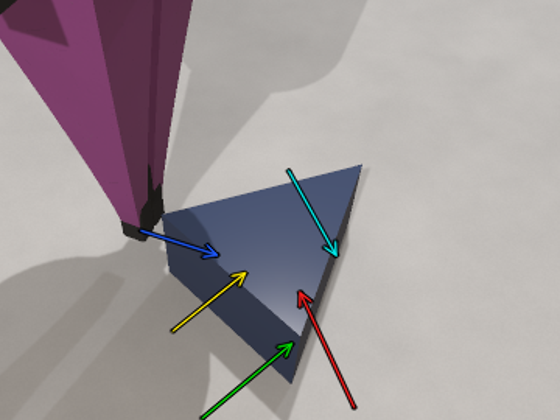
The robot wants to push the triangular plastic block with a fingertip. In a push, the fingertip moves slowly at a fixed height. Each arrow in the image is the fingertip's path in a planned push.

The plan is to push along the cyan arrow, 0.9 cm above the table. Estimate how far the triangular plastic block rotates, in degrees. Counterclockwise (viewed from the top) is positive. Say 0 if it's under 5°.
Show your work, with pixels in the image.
The push goes from (288, 170) to (336, 255).
In the image, it goes mostly down.
The center of mass is at (273, 261). Projected to the push's height, it's at (272, 273).
The push's line passes right of the center of mass.
Pushing down, right of the center of mass, turns it clockwise.
Answer: -39
